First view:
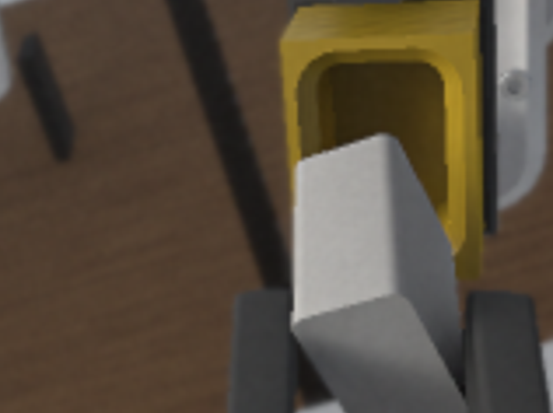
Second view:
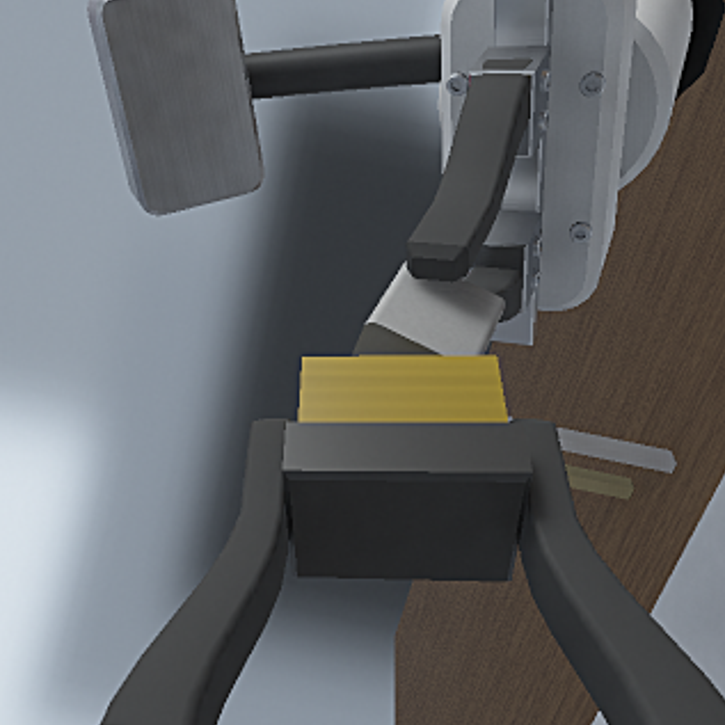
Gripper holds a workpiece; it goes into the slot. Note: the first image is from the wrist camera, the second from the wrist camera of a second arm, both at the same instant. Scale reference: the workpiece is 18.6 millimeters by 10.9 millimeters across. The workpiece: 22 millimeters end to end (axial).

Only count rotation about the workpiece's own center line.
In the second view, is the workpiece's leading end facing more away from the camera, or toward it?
Toward
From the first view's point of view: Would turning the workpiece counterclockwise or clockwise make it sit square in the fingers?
Clockwise
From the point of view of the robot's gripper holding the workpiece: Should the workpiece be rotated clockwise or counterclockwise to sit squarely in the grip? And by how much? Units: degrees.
23° clockwise
